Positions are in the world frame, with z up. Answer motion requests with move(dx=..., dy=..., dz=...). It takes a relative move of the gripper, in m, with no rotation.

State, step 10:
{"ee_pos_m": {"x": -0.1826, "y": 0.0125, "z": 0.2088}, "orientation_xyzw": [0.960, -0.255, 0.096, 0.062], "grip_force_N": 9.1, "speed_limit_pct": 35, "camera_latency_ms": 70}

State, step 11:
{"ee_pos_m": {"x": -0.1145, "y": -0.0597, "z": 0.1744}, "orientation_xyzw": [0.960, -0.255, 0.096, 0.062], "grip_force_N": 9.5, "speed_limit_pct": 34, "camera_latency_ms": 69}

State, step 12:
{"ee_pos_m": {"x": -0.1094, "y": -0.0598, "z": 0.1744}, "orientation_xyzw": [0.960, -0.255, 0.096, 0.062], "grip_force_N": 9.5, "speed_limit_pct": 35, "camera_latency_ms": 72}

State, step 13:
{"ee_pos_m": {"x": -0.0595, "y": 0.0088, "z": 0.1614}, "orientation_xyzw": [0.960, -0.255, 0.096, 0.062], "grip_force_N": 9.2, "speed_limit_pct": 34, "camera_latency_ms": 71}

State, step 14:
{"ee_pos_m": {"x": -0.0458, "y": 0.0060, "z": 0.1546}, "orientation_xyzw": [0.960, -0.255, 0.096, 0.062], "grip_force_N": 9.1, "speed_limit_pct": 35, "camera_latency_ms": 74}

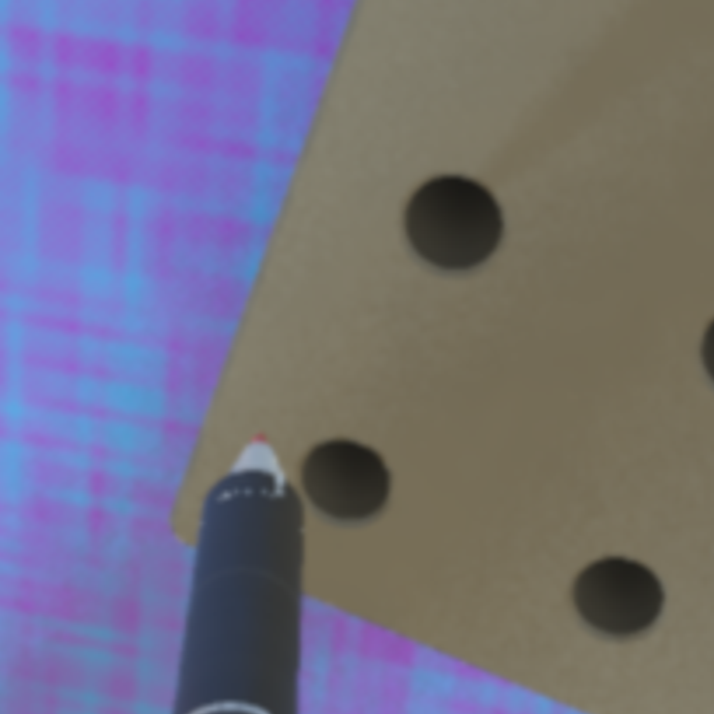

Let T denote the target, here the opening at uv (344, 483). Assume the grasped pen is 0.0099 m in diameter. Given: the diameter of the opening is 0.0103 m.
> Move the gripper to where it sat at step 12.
move(dx=-0.0636, dy=-0.0658, dz=0.0198)

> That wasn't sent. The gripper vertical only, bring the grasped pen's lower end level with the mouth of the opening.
move(dx=0.0000, dy=0.0000, dz=-0.0134)
